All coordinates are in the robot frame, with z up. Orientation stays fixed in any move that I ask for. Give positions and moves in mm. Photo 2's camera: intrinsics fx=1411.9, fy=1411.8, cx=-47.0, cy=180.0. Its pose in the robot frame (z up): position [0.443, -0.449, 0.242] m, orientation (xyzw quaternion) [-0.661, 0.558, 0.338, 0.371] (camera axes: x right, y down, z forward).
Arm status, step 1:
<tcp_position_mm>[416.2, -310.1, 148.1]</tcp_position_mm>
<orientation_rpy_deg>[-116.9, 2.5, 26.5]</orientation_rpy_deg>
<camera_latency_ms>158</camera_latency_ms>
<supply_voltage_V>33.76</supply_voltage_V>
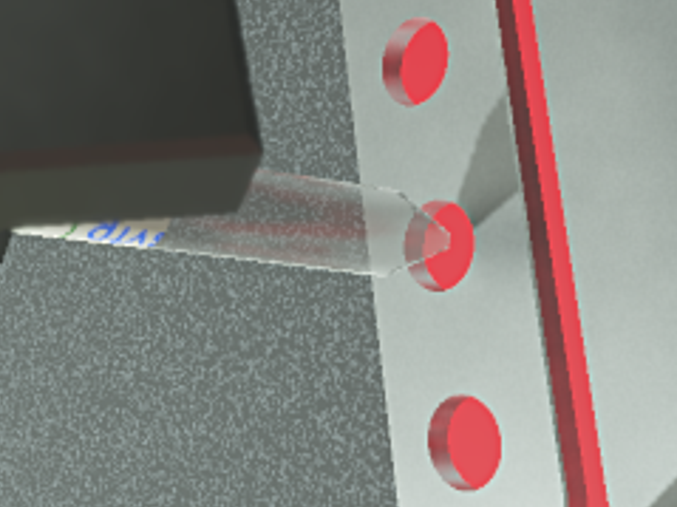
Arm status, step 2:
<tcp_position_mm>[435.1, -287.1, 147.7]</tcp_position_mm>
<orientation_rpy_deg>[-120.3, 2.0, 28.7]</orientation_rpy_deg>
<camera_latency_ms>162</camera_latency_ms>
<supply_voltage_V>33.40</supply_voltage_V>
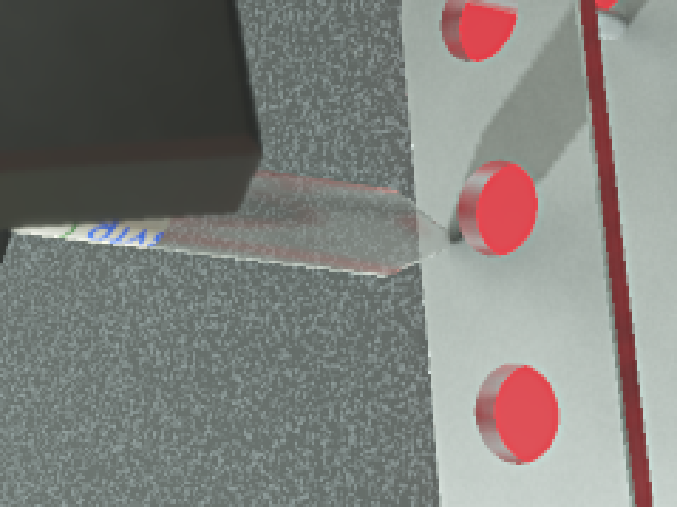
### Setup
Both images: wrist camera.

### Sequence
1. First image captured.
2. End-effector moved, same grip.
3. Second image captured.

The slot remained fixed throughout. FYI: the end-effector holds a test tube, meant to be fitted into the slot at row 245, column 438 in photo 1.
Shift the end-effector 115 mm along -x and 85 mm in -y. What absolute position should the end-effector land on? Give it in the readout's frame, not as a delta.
[320.1, -372.1, 147.7]
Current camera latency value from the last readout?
162 ms
